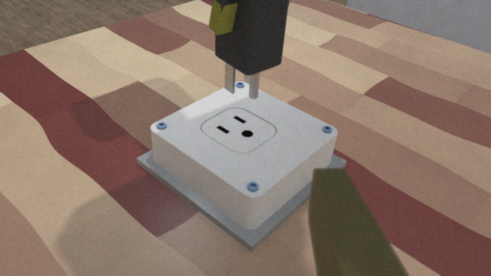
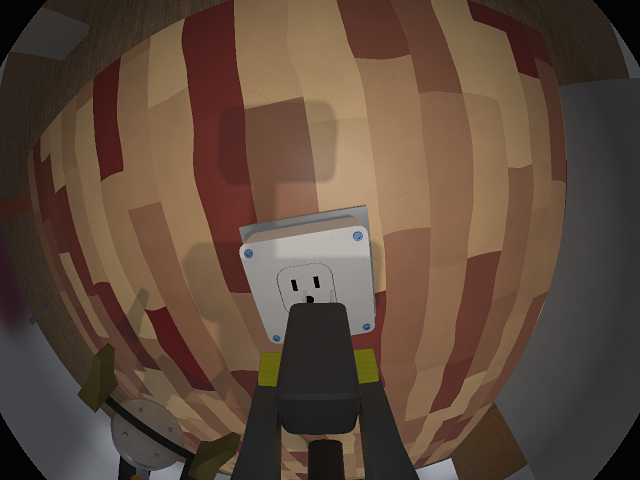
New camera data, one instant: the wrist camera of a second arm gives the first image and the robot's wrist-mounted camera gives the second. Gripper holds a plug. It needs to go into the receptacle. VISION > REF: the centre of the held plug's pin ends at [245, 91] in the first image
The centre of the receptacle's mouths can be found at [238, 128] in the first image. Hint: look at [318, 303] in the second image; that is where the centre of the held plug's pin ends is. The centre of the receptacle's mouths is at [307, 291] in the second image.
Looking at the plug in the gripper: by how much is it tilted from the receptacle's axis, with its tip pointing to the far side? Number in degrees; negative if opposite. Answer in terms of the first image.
0
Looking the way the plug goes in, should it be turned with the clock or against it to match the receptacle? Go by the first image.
Against it
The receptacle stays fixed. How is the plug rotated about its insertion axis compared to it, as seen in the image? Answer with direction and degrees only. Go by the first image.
clockwise 9 degrees
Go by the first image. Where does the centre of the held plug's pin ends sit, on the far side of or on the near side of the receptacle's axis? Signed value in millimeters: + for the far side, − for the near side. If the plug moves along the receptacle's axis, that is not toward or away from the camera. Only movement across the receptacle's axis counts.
7.1
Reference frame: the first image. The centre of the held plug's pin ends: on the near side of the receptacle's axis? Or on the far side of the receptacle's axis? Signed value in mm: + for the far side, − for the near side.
7.1
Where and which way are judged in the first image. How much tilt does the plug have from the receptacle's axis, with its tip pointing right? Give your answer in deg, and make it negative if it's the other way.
0
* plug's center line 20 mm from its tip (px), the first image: [248, 55]
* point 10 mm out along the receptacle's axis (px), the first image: [239, 112]
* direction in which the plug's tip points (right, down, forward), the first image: [-0.05, 0.79, 0.61]
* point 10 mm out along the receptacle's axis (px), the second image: [306, 301]
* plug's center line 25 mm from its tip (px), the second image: [318, 338]
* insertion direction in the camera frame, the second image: [-0.01, -0.32, 0.95]
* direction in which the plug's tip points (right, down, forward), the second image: [-0.01, -0.32, 0.95]
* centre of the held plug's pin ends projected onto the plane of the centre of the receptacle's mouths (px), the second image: [318, 285]
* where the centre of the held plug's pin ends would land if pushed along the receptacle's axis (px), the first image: [243, 121]
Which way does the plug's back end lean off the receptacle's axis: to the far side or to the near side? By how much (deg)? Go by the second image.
0 deg
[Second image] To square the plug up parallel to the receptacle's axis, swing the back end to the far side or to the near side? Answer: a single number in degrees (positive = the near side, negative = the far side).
0
